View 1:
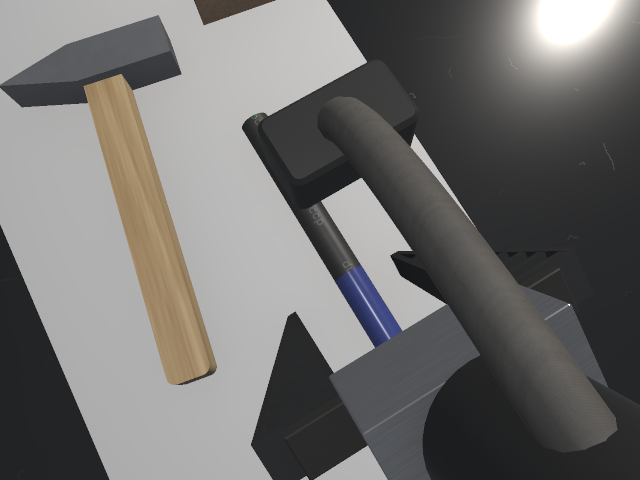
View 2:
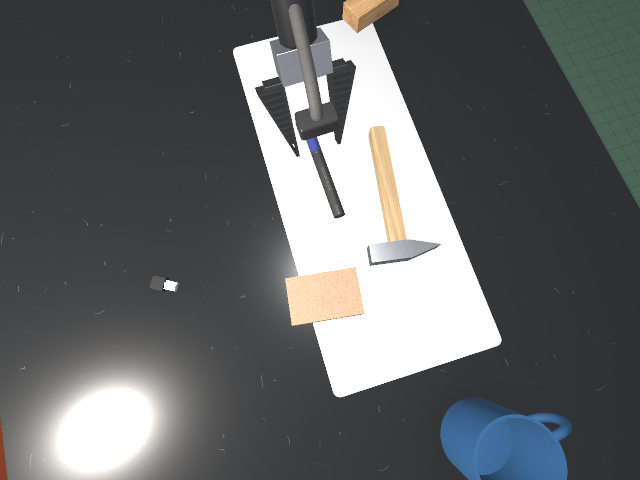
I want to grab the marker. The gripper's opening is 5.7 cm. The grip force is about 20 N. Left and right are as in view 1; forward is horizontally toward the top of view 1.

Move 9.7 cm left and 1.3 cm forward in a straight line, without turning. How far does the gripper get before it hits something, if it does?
About 2.1 cm
